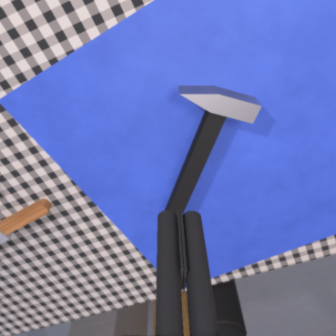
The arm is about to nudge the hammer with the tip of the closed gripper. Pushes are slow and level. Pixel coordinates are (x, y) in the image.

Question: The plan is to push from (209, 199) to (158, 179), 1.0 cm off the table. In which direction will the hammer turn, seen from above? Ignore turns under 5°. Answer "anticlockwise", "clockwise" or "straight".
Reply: clockwise

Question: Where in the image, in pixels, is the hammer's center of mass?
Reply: (219, 111)
